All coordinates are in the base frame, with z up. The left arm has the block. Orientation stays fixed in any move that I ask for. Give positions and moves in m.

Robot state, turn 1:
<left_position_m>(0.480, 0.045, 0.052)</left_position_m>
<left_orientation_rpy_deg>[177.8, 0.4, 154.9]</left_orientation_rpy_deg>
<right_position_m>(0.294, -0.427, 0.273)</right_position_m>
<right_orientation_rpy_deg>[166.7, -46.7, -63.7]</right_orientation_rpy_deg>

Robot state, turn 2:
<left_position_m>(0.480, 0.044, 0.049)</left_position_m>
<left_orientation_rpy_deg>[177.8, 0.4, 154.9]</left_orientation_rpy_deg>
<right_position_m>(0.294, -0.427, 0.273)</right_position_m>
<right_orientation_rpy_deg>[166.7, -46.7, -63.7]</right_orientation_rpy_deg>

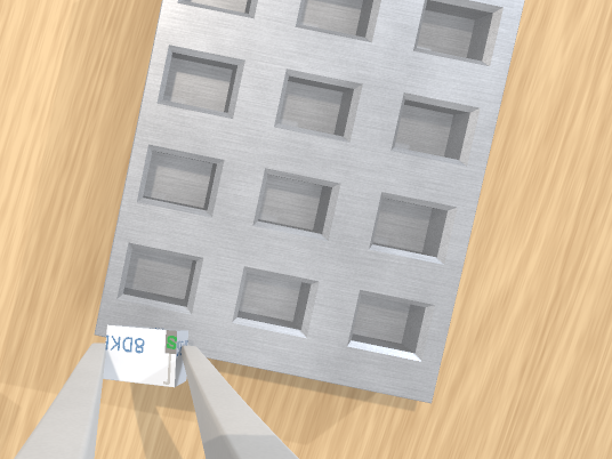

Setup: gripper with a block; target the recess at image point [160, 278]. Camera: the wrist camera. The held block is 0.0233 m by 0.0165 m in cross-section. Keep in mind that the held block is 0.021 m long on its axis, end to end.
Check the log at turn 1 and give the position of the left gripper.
(0.480, 0.045, 0.052)
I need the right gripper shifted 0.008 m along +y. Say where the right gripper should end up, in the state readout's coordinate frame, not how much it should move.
(0.294, -0.419, 0.273)
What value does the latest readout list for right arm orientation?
[166.7, -46.7, -63.7]
